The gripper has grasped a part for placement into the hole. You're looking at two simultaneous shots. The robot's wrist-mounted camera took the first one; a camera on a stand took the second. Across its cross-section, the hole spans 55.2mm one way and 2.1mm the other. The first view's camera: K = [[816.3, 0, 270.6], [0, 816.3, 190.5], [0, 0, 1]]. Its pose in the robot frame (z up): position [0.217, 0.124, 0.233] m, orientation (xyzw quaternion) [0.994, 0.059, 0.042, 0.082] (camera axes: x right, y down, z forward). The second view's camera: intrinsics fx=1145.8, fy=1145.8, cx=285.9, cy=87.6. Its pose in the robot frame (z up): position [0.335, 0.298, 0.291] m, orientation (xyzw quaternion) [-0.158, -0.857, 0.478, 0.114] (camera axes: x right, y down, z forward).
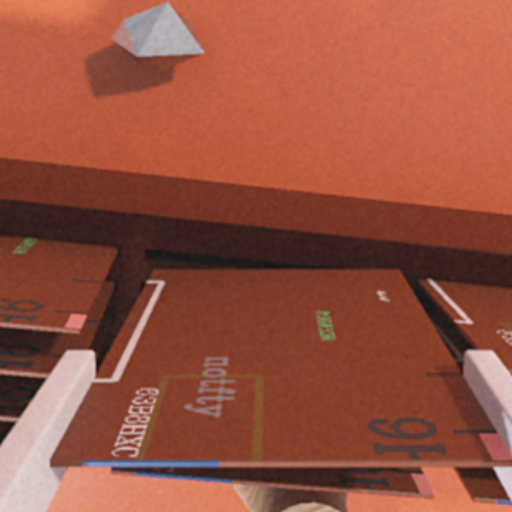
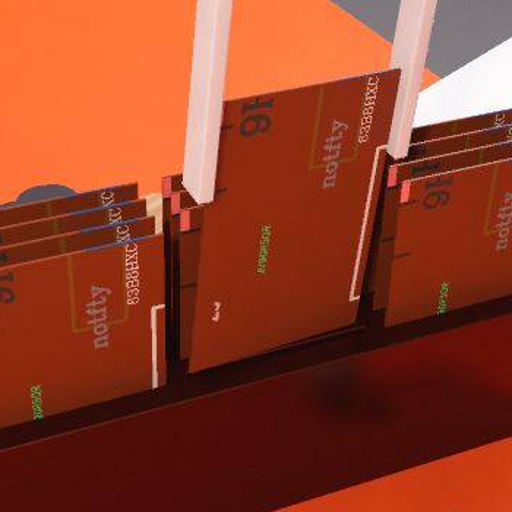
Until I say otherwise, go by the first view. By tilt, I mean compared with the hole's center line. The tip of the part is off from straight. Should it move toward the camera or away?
toward
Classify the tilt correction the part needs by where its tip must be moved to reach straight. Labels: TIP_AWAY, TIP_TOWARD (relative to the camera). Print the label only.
TIP_TOWARD
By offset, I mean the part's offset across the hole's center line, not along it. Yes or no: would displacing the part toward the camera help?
Yes
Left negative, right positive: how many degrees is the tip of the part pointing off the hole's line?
4°
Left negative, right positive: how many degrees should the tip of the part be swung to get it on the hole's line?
-4°
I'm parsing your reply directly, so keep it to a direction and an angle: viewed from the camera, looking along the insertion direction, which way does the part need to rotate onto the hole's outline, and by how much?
clockwise 7°
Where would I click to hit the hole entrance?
[270, 267]
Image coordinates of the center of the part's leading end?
[276, 271]
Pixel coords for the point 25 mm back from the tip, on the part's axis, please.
[277, 305]
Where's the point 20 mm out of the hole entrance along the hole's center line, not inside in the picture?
[277, 293]
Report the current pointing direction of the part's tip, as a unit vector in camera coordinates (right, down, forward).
[0.00, -0.16, 0.99]
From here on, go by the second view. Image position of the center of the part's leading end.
[274, 346]
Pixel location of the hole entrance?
[279, 351]
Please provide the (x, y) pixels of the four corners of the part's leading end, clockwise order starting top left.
[193, 370], [349, 322], [351, 324], [194, 372]
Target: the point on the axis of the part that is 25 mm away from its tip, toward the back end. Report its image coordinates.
[284, 277]
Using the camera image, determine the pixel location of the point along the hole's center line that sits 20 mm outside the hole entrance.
[282, 298]
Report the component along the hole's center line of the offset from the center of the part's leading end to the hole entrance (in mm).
2.1
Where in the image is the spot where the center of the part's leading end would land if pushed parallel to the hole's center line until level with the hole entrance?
[274, 352]
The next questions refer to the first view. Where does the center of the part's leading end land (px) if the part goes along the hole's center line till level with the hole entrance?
[275, 269]
